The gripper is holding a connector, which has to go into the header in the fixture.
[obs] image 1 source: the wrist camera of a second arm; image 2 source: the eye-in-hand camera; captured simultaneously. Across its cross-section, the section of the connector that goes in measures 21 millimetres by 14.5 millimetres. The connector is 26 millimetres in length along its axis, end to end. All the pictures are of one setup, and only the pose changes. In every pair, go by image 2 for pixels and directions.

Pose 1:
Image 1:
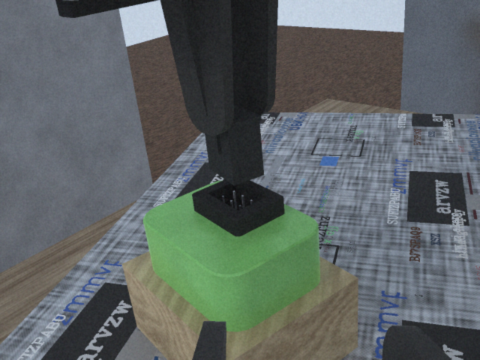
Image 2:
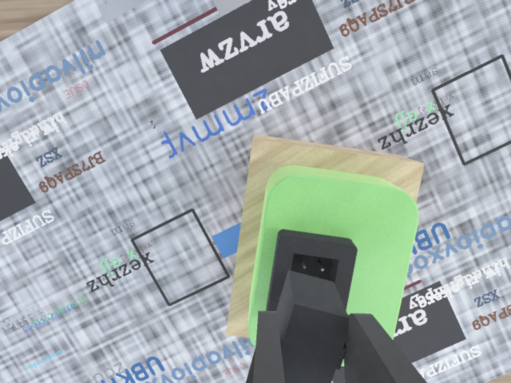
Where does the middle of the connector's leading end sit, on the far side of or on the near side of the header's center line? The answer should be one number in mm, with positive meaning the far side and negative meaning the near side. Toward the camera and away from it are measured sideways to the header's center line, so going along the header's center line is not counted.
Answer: 1.8
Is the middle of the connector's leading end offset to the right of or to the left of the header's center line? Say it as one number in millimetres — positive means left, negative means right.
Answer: 4.5
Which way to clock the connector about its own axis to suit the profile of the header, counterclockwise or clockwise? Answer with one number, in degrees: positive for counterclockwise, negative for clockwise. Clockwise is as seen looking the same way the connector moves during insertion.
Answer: 7
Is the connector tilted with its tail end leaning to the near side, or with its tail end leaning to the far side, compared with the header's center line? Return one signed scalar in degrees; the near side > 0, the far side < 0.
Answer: 0
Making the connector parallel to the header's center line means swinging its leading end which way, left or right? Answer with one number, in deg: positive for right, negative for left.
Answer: 0
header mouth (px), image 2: (311, 287)
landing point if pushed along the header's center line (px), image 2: (299, 295)

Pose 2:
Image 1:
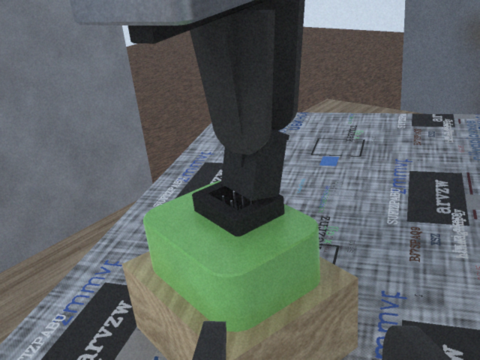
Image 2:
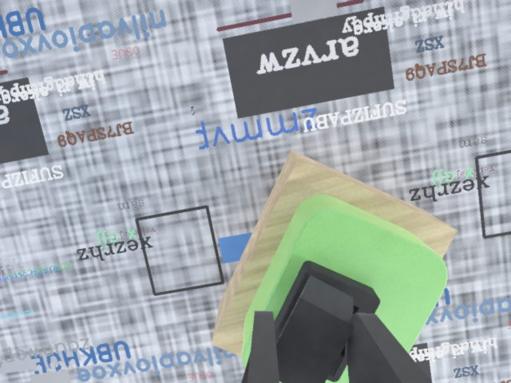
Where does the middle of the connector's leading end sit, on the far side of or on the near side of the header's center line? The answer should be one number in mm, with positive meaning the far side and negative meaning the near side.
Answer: -5.6
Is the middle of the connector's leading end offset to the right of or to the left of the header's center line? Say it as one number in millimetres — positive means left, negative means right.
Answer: 0.8
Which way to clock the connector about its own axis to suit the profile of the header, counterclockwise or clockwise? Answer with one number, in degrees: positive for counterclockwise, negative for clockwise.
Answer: 0
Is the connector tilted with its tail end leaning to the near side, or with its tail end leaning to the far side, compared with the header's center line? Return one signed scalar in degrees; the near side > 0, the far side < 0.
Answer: 10
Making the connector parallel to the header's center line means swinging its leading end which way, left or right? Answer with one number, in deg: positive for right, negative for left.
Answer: -10
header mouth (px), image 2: (323, 327)
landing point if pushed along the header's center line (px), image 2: (316, 312)

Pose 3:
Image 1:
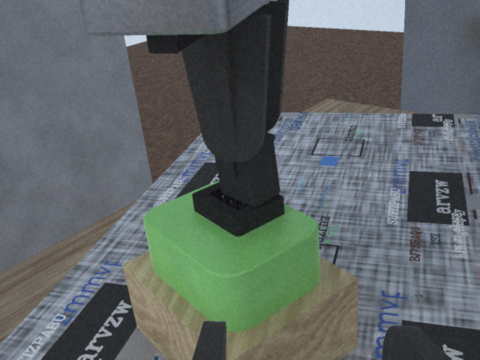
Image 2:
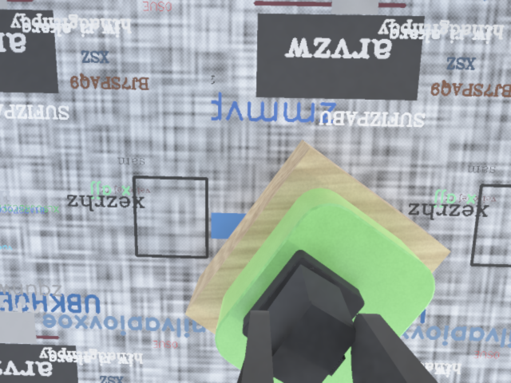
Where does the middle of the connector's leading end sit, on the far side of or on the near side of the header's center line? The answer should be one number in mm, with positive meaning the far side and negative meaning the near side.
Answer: -6.0
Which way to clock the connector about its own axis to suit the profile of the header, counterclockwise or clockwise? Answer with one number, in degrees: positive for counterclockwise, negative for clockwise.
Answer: -3
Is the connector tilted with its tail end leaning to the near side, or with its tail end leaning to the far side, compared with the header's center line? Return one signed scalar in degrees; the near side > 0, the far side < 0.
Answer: -3
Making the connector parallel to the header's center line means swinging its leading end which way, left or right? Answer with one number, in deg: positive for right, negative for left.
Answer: 1
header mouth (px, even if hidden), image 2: (302, 318)
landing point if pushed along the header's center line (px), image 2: (300, 300)

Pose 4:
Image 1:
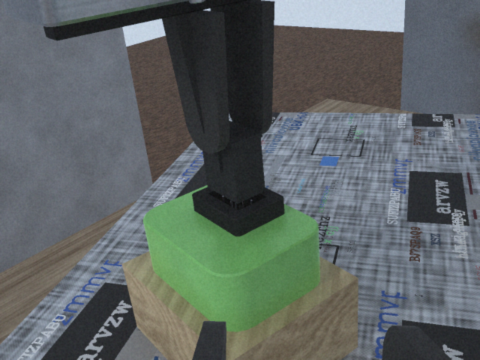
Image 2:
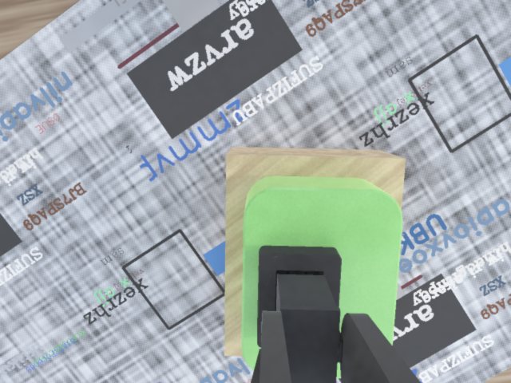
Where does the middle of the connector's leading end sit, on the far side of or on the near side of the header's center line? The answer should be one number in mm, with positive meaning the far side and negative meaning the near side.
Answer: 0.0
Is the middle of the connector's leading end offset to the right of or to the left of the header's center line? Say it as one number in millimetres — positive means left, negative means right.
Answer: 0.0
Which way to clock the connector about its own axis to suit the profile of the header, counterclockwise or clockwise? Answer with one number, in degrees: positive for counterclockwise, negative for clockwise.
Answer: 0
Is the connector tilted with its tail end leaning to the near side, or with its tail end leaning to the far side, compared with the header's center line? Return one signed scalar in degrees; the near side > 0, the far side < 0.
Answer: 0
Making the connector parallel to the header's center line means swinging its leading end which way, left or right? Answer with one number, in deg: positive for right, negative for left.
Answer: 0
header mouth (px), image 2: (298, 302)
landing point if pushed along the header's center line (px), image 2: (298, 302)
